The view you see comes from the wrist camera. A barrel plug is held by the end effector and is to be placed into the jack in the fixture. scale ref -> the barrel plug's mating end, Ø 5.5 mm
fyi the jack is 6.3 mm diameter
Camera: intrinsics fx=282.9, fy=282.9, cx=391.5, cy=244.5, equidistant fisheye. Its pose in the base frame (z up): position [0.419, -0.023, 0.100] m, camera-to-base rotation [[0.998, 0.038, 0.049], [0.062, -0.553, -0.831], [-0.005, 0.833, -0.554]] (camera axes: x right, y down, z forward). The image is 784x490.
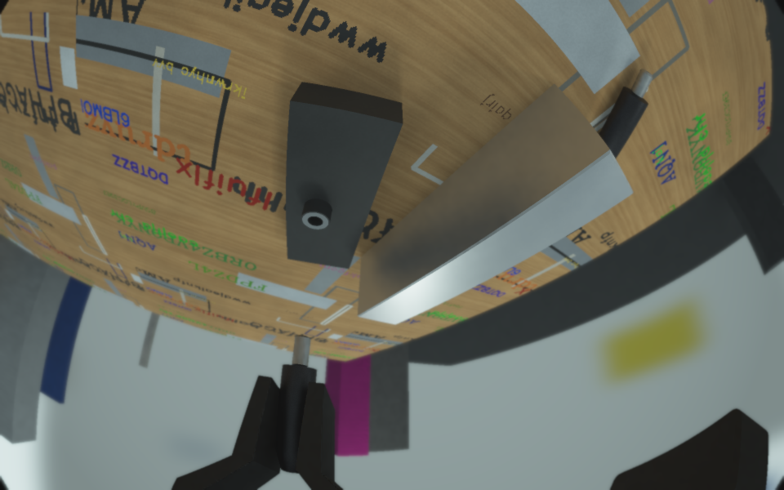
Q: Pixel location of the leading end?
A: (303, 336)
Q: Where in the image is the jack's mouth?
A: (315, 221)
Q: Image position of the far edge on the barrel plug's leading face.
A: (302, 337)
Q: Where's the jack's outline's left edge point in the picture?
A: (307, 219)
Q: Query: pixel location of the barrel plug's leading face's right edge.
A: (308, 337)
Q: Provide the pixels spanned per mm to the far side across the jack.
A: 1.5
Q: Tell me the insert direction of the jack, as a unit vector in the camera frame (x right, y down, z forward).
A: [0.00, -0.83, 0.55]
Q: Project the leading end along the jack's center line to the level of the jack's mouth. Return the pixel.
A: (319, 230)
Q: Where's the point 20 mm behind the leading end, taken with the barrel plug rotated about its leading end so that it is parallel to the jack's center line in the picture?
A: (297, 394)
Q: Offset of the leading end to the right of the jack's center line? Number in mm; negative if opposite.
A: 2.4
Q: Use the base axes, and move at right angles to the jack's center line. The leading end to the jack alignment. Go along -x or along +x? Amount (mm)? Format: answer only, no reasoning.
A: 0.7 mm -x
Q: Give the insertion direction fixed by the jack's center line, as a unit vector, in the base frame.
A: [0.00, 0.00, -1.00]
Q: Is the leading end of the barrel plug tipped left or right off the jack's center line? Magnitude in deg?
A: 0°
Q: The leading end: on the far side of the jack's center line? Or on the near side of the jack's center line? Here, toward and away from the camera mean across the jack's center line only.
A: Far side
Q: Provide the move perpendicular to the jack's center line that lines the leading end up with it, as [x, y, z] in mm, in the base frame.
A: [-0.7, 6.5, 0.0]
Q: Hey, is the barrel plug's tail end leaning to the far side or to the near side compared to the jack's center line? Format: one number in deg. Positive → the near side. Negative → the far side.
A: -1
